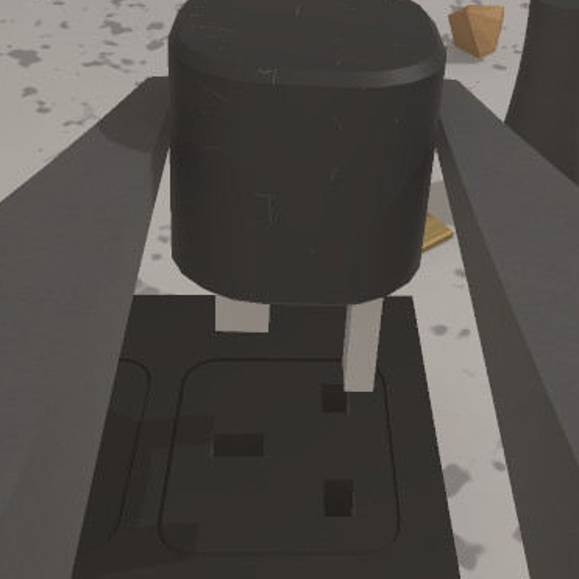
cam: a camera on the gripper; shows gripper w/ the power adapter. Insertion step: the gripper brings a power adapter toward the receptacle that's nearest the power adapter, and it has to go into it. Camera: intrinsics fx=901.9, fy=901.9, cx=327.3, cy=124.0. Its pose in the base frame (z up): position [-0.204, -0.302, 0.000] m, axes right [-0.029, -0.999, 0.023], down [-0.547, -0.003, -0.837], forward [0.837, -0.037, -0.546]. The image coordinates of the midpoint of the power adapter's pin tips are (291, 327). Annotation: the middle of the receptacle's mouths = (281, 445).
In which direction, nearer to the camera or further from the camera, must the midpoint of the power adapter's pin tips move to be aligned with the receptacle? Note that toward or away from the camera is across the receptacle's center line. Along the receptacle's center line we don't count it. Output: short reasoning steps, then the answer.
Tip at (291, 327), receptacle at (281, 445)
Gap along the axis ≈ 28.5 mm
Pushed straight in, it lands at (291, 461)
Its miss has a component of 16.6 px nearer to the camera
Scale that way ≈ 4.6 px/mm
Offset = 16.6 / 4.6 = 3.6 mm
Final answer: Further
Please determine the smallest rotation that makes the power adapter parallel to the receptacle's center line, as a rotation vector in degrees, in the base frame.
[-2, -1, 0]
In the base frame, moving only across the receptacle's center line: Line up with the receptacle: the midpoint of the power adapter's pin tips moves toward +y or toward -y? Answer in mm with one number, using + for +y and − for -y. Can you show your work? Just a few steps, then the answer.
Move to the right ≈ -1.6 mm, along [0.01, -1.00, 0.00]
Move further from the camera ≈ 3.6 mm, along [0.99, 0.01, -0.11]
y: -1.6 × -1.0 + 3.6 × 0.01 = 1.6 mm
Final answer: 1.6
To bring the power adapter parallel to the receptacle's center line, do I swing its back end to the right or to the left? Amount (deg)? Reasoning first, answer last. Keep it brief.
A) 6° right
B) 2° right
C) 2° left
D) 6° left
Tip at (291, 327)
30 mm back along its center line: (301, 153)
If it were straight, that would be at (292, 155)
The difference has a component of 9.1 px to the right
At about 7.23 px/mm, that's 9.1 / 7.23 = 1.3 mm
Its back end leans asin(1.3 / 30) = 2° that way, so its tip points to the left
Final answer: C
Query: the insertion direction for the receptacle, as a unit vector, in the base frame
[-0.11, 0.00, -0.99]
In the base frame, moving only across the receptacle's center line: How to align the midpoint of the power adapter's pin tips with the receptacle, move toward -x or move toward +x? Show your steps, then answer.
Move to the right ≈ -1.6 mm, along [0.01, -1.00, 0.00]
Move further from the camera ≈ 3.6 mm, along [0.99, 0.01, -0.11]
x: -1.6 × 0.01 + 3.6 × 0.99 = 3.5 mm
Final answer: +x
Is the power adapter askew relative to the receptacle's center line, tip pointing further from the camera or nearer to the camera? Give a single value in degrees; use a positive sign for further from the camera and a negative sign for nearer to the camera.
-1
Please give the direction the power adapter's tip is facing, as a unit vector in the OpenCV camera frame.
[-0.06, 0.90, 0.43]
